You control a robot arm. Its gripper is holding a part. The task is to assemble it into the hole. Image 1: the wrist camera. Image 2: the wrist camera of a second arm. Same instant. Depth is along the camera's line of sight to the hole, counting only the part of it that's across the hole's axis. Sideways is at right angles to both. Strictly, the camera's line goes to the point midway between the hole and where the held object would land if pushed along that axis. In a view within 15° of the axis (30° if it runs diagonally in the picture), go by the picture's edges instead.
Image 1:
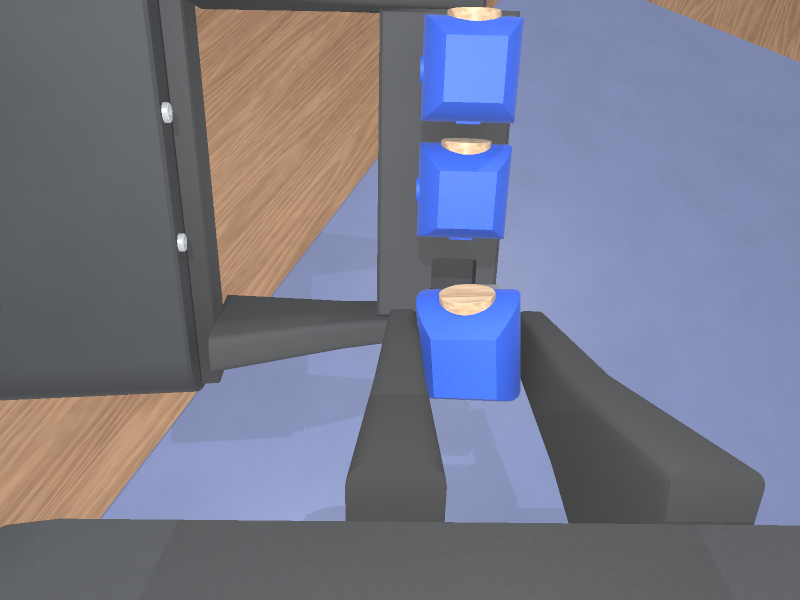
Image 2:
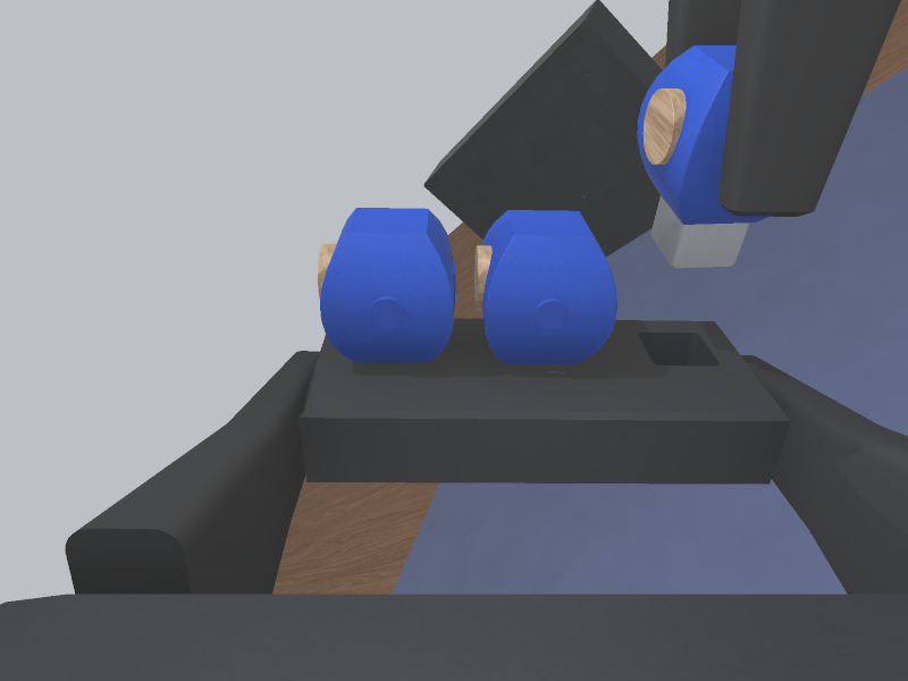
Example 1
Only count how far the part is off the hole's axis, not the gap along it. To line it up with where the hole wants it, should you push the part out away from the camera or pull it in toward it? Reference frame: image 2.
Pull in
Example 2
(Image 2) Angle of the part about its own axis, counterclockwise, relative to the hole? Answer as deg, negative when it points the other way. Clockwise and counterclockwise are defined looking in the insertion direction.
5.7
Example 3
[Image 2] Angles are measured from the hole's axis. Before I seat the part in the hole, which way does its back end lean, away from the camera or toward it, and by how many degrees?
Toward the camera, by 9.0 degrees.
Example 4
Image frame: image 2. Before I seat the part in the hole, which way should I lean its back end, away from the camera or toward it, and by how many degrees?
Away from the camera, by 9.0 degrees.
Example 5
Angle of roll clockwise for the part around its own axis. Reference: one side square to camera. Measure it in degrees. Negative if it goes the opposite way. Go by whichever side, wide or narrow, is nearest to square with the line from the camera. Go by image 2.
-30.5
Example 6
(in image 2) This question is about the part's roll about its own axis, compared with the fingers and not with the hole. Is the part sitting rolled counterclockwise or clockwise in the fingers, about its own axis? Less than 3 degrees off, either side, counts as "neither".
Counterclockwise
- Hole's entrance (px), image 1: (453, 279)
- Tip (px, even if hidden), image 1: (477, 306)
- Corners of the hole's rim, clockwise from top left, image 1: (432, 257), (477, 259), (473, 301), (430, 299)
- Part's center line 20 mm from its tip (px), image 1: (470, 336)
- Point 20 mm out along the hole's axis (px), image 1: (457, 303)
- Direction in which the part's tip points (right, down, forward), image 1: [0.20, -0.35, 0.92]
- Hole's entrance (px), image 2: (677, 348)
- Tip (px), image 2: (690, 250)
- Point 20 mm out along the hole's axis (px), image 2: (697, 260)
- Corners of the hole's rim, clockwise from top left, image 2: (636, 332), (698, 332), (721, 366), (654, 365)
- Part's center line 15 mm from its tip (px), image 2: (712, 181)
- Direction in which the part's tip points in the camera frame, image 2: [-0.03, 0.77, 0.64]
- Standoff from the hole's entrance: 19.8 mm
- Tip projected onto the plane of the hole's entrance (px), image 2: (672, 335)
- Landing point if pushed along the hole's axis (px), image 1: (471, 282)
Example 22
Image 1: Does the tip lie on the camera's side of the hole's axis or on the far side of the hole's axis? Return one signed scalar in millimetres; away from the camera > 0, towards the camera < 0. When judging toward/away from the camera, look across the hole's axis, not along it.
2.1
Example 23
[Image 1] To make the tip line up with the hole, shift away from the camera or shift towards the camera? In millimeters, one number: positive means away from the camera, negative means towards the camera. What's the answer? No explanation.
-2.1
